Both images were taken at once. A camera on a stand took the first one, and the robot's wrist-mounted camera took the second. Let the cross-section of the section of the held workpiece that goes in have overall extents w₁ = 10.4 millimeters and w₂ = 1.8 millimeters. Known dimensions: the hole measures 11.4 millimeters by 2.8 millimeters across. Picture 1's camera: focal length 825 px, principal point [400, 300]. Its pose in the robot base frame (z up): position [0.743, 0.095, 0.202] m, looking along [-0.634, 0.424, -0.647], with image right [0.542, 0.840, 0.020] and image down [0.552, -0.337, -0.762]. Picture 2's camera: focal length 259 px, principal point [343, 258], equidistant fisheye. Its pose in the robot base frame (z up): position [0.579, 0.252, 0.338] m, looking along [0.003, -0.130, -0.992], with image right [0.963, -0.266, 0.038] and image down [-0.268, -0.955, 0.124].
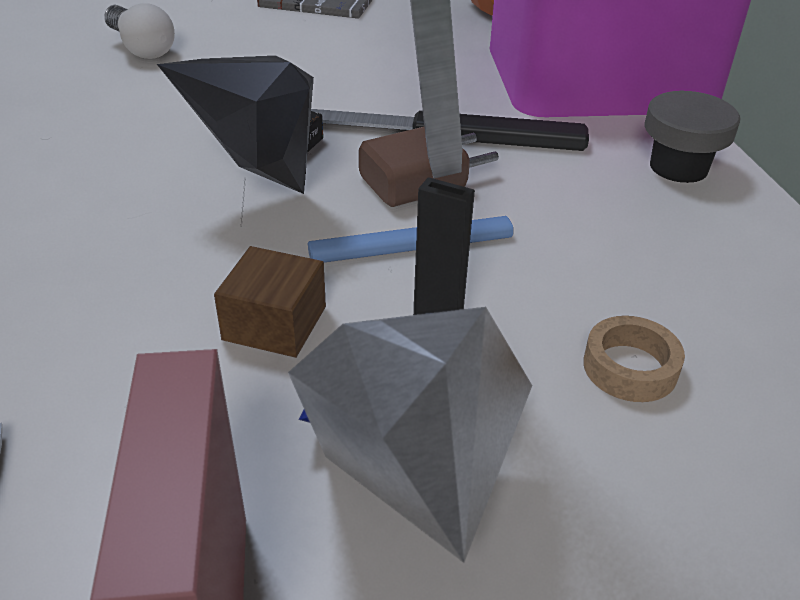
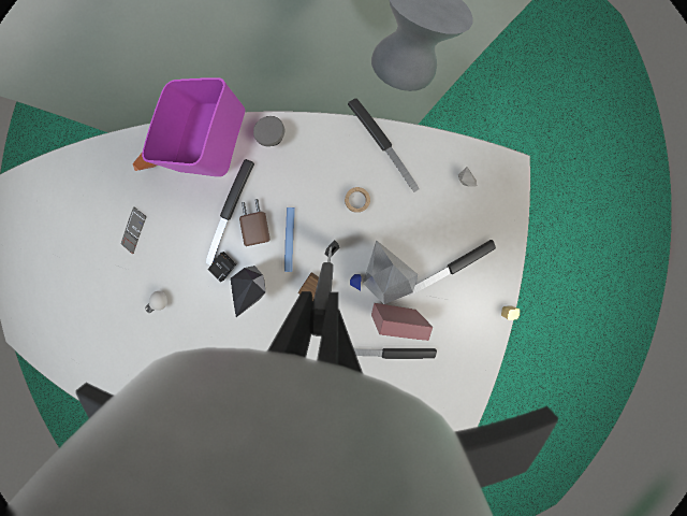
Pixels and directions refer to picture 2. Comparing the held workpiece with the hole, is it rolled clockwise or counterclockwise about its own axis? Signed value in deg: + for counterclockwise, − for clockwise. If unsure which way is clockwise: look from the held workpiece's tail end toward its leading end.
38
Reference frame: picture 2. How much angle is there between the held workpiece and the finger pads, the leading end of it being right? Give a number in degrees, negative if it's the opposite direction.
-1
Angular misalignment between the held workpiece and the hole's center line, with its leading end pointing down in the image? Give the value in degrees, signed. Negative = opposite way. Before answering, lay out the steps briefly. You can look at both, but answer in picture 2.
Leading end at [330, 250]
50 mm back along its center line: [328, 264]
If it were straight, that would be at [330, 256]
The difference has a component of 8.0 px down in the image
At about 1.16 px/mm, that's 8.0 / 1.16 = 6.9 mm
Its tail end leans asin(6.9 / 50) = 8° that way, so its leading end points up in the image
=> -8
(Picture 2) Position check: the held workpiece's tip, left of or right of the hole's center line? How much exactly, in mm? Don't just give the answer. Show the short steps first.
Leading end at [330, 250], hole at [332, 250]
Gap along the axis ≈ 4.0 mm
Pushed straight in, it lands at [330, 250]
Its miss has a component of 1.4 px left
Scale that way ≈ 0.94 px/mm
Offset = 1.4 / 0.94 = 1.5 mm
=> Left, 1.5 mm
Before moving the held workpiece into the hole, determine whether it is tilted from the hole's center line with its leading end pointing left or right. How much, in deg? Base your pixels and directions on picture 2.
Right, 2°
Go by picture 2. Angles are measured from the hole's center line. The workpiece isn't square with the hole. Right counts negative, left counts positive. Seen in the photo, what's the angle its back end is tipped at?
2°
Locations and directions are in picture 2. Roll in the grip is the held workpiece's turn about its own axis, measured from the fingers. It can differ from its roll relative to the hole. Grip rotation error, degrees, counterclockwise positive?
-5°
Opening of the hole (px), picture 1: [446, 188]
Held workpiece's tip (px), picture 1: [447, 174]
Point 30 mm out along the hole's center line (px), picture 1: [452, 98]
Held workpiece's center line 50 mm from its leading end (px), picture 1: [431, 16]
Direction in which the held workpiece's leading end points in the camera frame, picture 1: [0.12, 0.75, 0.65]
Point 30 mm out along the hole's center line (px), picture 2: [331, 253]
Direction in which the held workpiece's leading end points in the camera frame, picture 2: [-0.01, -0.26, 0.97]
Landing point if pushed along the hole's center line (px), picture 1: [446, 185]
